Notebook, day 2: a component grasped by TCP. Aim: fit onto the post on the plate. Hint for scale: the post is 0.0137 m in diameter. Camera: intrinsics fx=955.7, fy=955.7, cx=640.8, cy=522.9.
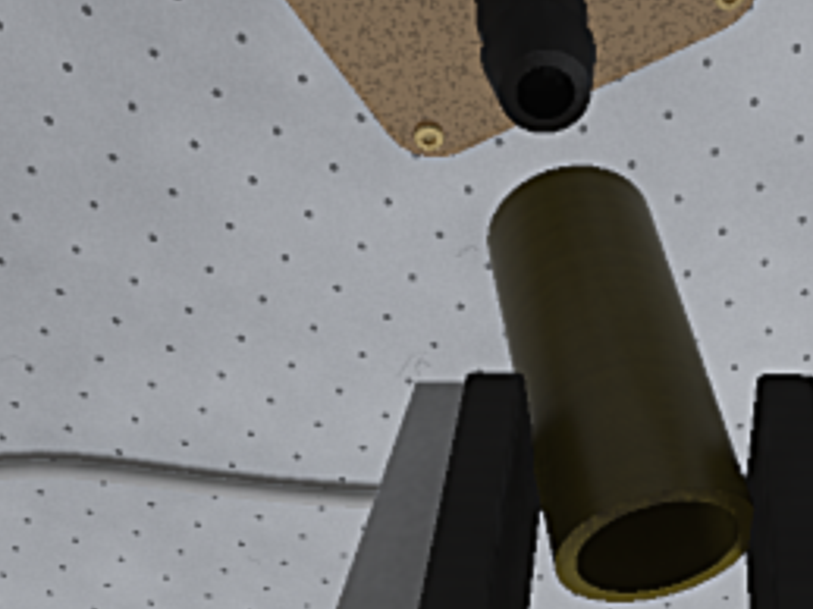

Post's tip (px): (545, 93)
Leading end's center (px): (570, 235)
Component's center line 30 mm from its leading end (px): (633, 460)
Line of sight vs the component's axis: 41.4°
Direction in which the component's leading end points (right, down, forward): [-0.23, -0.82, 0.52]
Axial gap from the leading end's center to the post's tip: 0.0210 m
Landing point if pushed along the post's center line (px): (547, 108)
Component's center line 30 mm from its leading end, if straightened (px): (612, 469)
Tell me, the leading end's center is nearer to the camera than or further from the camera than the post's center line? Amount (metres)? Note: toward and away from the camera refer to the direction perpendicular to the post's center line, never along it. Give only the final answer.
Further, 0.0019 m
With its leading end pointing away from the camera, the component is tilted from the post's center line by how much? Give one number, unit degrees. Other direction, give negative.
1.5
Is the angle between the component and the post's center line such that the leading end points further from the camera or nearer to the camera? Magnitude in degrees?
Further, 1.5°
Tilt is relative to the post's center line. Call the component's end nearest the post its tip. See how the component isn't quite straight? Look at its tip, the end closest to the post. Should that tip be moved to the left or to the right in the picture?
Right
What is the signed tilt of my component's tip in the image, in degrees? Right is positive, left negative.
-3.7°
